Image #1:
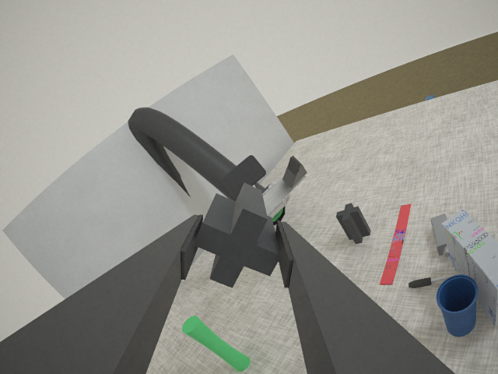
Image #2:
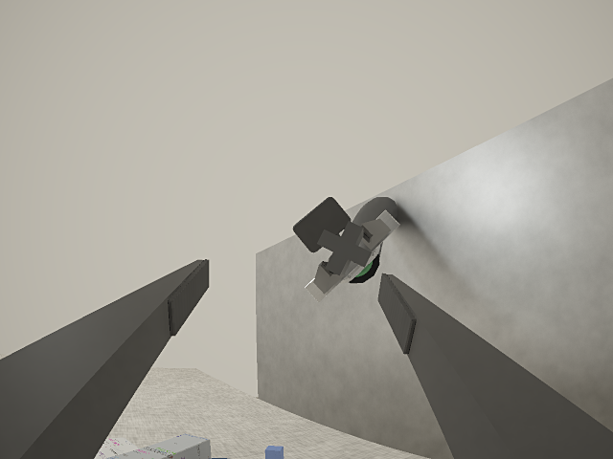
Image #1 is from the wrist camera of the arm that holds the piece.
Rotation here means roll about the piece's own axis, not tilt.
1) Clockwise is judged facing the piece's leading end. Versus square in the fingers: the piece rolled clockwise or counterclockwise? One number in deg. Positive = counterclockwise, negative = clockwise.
19.8

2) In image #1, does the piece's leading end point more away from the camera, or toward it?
away

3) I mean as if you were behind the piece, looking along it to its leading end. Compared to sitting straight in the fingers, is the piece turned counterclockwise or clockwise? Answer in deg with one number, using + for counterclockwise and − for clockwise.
-19.8
